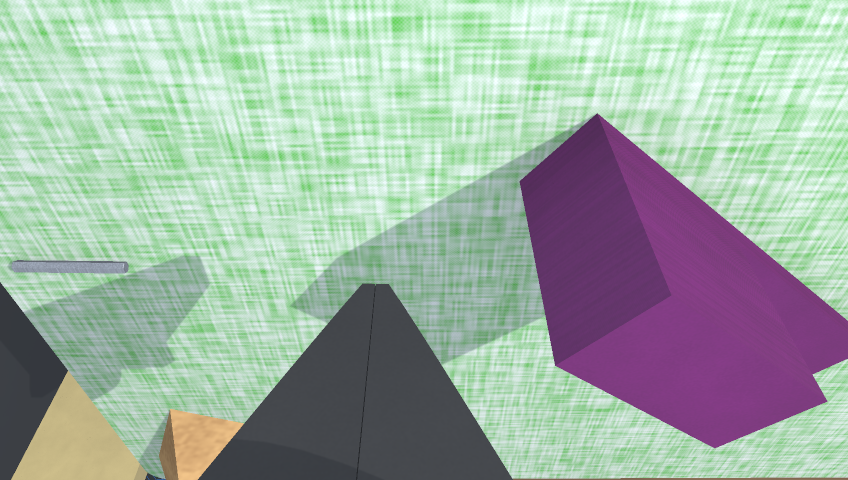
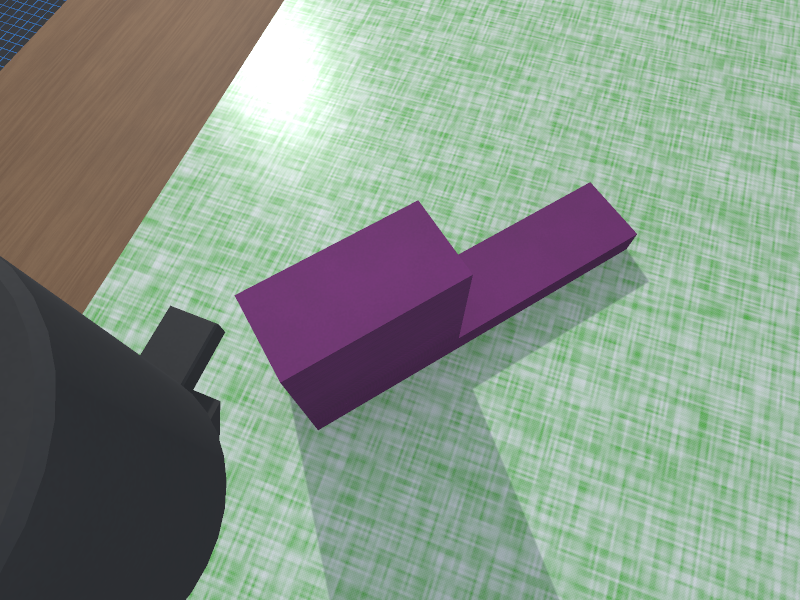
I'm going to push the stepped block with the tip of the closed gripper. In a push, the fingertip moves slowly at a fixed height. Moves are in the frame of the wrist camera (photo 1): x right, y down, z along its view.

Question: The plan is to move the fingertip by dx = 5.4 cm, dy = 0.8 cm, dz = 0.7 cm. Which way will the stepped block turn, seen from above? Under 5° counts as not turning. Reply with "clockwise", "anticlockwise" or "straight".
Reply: straight

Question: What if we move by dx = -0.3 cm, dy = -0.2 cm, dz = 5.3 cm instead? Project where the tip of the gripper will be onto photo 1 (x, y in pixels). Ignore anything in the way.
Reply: (379, 278)

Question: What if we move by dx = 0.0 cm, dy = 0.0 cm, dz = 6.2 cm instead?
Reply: (391, 282)

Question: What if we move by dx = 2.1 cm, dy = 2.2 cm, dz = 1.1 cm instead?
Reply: (457, 378)

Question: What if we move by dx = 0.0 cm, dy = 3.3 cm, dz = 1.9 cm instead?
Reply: (382, 412)
